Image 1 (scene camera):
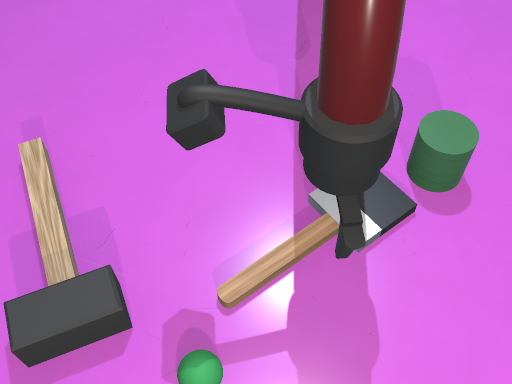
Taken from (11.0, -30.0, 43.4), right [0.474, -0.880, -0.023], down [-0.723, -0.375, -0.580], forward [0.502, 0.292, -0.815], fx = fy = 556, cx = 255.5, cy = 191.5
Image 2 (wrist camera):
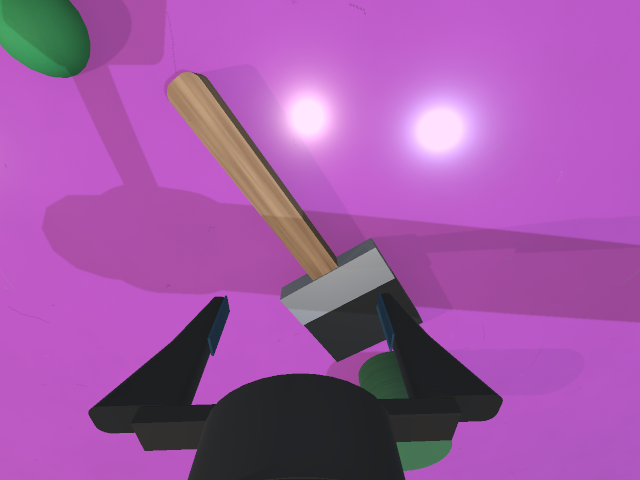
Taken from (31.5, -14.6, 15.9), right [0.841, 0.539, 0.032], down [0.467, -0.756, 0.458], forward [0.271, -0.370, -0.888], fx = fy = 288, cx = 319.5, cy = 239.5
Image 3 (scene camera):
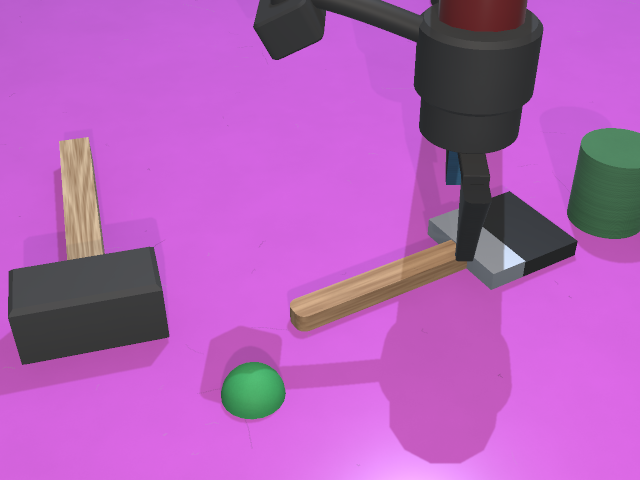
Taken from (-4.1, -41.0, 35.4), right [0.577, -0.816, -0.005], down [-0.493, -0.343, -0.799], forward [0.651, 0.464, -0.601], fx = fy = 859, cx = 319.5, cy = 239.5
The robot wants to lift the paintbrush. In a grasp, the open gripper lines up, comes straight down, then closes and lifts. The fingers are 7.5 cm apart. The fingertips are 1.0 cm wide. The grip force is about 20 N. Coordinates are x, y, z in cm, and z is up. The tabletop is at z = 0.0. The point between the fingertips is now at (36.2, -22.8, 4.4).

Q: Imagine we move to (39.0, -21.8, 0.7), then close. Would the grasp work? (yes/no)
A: yes

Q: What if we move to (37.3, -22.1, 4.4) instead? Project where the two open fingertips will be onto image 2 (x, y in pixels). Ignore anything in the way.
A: (255, 302) and (403, 299)

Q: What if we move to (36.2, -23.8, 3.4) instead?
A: (225, 304) and (362, 301)

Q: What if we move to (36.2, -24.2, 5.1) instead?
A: (213, 331) and (362, 328)
